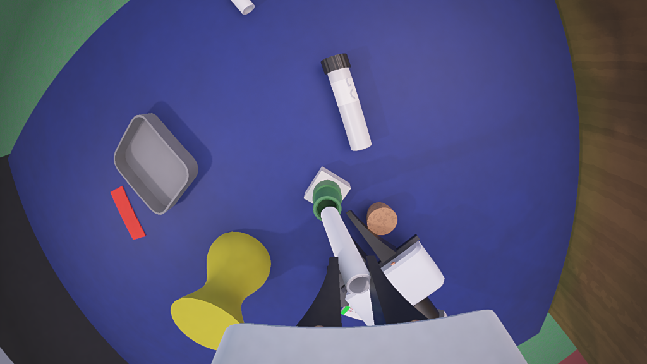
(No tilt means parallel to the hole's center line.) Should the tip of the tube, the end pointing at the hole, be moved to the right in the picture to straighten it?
Yes

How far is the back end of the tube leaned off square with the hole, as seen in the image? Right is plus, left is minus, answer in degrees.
9.5°

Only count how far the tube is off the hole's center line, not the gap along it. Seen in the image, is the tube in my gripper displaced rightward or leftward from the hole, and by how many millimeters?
Rightward, 2.0 mm

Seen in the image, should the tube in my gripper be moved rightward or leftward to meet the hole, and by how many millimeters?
Leftward, 2.0 mm

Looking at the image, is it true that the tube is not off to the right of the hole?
No

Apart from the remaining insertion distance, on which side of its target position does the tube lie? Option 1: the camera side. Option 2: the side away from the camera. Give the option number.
2
